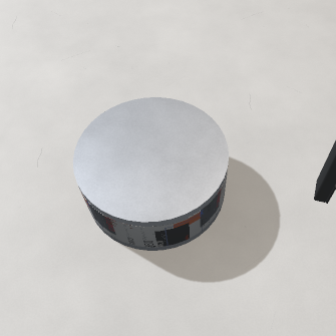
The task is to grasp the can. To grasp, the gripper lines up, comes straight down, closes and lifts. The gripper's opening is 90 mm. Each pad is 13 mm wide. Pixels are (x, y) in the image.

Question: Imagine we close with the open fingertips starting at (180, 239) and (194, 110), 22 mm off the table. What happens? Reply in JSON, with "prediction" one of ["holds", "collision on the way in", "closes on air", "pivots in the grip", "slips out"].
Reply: {"prediction": "holds"}
